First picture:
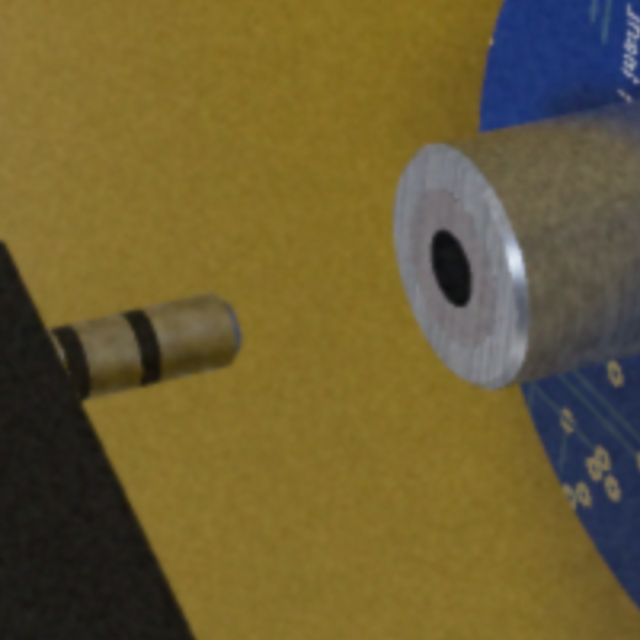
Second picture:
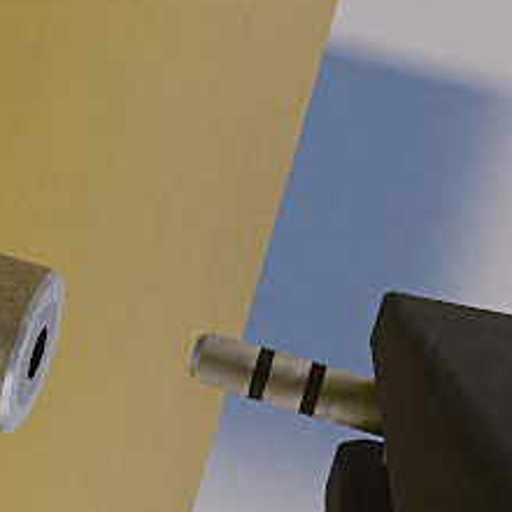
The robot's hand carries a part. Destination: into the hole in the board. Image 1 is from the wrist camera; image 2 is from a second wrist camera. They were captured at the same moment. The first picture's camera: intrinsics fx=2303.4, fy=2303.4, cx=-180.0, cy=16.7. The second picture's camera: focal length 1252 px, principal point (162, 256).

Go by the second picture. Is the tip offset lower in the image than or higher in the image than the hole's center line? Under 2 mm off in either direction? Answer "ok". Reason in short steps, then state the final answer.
Tip at (194, 354), hole at (37, 353)
Gap along the axis ≈ 10.2 mm
Pushed straight in, it lands at (51, 312)
Its miss has a component of 43.3 px toward the top of the picture
Scale that way ≈ 14.77 px/mm
Offset = 43.3 / 14.77 = 2.9 mm
Answer: Higher
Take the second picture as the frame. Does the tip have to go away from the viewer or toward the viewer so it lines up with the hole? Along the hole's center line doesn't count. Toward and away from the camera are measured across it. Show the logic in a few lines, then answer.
The second picture: tip at (194, 354), hole at (37, 353)
The first picture: tip at (229, 327), hole at (452, 268)
Let g be the gap along the axis, d the offset away from the second picture's camera, and s the offset downward in the second picture
s ≈ -2.9 mm
In the second picture it looks 10.1 mm out along the axis: 0.98 g + 0.2 d = 10.1
In the first picture it looks 0.3 mm across the axis (down is positive): -0.95 d - 0.31 s = 0.3
Solving: g = 10.2 mm, d = 0.6 mm
Answer: Toward
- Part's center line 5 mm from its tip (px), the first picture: (130, 350)
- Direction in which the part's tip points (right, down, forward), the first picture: [0.96, -0.18, 0.23]
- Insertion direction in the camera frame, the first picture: [0.96, -0.18, 0.23]
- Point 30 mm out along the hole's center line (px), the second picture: (474, 484)
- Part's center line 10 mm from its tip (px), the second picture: (338, 396)
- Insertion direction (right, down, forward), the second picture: [-0.95, -0.27, 0.12]
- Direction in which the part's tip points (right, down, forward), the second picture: [-0.95, -0.27, 0.12]
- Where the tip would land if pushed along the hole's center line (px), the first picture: (425, 281)
